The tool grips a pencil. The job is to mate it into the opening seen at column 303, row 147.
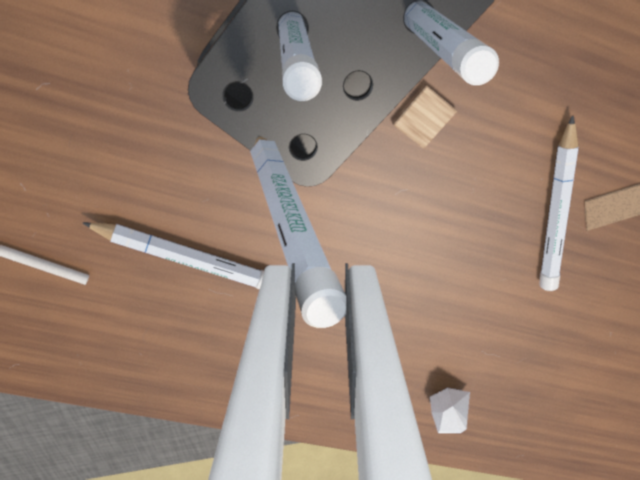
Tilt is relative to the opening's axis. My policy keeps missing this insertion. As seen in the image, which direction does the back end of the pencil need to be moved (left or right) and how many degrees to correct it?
Left, 9 degrees
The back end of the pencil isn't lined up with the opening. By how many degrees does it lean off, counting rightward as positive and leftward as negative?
+9°
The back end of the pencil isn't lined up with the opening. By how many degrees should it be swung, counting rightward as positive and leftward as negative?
-9°
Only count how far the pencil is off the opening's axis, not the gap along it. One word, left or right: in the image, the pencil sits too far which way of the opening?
left
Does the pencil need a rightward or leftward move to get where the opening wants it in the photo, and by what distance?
Rightward, 17.7 mm
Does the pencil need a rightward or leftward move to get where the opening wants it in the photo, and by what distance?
Rightward, 17.7 mm
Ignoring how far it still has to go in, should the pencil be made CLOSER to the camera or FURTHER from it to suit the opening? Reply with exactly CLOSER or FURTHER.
FURTHER
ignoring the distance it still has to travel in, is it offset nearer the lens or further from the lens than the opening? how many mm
nearer the lens, 15.3 mm
